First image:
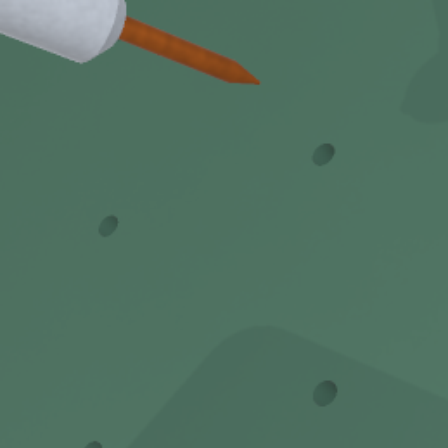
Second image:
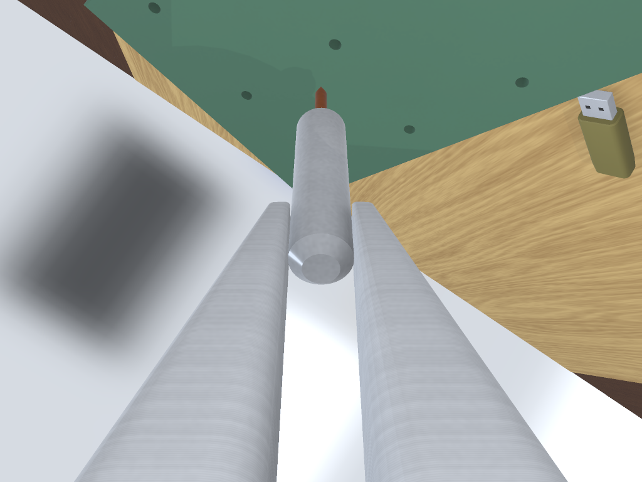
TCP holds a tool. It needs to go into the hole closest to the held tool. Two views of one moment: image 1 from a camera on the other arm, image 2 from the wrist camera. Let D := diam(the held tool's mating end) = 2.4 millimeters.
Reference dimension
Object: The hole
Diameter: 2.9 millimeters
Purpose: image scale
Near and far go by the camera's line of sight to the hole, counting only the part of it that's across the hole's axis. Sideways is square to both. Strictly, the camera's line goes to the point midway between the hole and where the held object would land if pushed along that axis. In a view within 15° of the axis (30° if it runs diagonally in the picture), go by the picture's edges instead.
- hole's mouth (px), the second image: x=335, y=44
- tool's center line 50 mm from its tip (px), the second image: x=321, y=224
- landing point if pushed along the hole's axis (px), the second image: x=334, y=45
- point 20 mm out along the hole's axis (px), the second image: x=316, y=105
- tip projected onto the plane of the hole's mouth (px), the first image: x=326, y=152

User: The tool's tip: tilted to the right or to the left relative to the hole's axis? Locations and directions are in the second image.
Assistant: left

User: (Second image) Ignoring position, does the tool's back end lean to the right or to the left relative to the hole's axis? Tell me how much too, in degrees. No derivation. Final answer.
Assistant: right, 7°
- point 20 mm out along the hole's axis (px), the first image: x=224, y=52
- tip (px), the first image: x=259, y=82
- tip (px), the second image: x=321, y=87

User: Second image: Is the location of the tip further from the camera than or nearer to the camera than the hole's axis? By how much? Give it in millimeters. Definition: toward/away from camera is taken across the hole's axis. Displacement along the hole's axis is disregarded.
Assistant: further, 0.4 mm
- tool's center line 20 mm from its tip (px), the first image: x=90, y=14
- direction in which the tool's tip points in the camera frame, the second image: [0.00, -0.61, 0.79]

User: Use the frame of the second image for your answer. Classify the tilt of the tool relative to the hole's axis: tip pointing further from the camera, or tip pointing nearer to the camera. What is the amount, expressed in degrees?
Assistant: further, 21°

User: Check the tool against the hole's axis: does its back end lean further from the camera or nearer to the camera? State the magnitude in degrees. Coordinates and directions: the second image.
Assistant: nearer, 21°
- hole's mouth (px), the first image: x=323, y=154
